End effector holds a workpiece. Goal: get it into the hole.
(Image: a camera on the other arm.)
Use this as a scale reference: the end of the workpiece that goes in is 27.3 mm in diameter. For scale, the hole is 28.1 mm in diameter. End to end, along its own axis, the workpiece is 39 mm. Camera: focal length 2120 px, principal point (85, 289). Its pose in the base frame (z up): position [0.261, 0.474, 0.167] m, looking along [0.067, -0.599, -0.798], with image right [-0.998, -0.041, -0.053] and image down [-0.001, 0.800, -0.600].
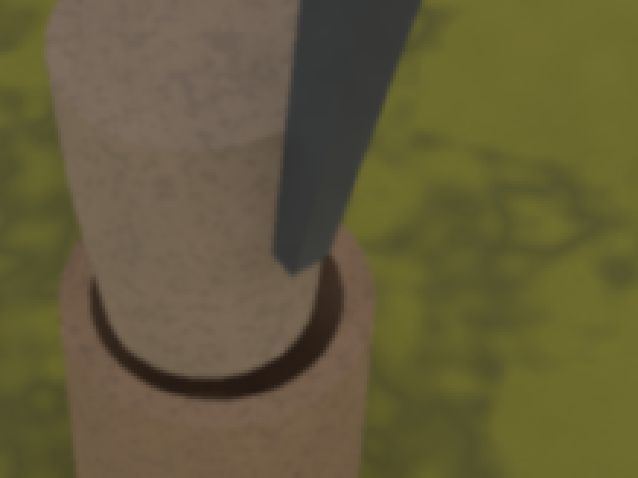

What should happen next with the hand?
Shift the workpiece 0.0008 m right and 0.0012 m away from the camera. Then slide it straight in.

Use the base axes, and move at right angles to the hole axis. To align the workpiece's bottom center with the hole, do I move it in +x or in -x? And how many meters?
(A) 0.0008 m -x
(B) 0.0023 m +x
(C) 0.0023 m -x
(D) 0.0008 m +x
A

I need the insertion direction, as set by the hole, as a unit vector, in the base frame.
[0.00, 0.00, -1.00]

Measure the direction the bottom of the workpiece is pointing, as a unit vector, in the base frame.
[-0.02, 0.02, -1.00]
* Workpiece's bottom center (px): (208, 293)
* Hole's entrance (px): (216, 295)
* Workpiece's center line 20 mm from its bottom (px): (202, 172)
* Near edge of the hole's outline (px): (217, 400)
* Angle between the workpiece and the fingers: 6.7°
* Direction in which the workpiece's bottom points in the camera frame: [0.08, 0.62, 0.78]
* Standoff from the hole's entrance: 0.0021 m
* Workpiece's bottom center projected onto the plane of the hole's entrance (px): (208, 304)
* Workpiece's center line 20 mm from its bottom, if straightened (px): (207, 175)
